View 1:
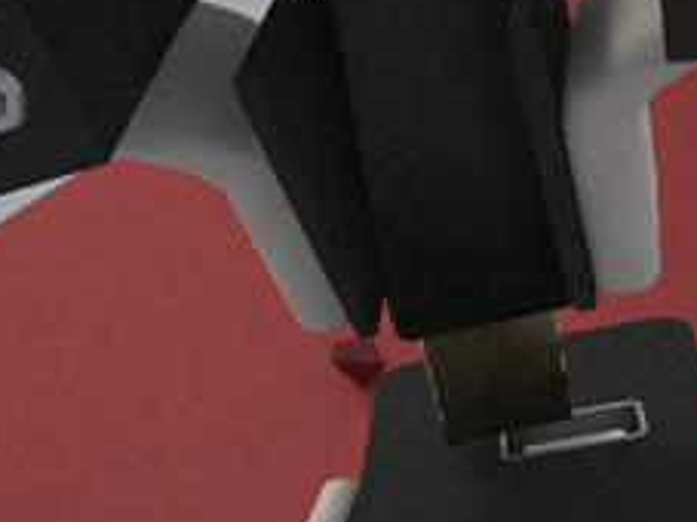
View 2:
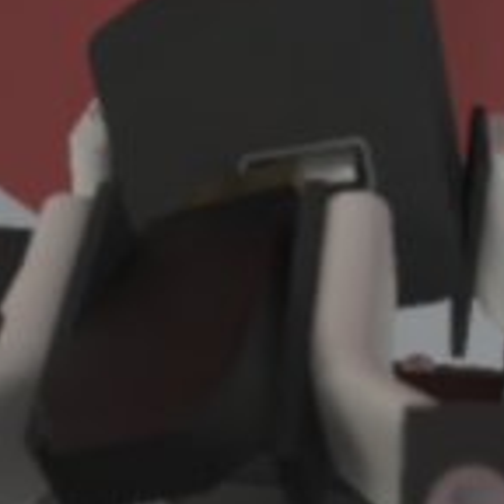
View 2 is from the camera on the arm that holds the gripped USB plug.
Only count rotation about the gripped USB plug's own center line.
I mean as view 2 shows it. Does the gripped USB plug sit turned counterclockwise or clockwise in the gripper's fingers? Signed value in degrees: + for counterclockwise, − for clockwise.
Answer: 13
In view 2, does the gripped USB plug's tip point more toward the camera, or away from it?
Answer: Away
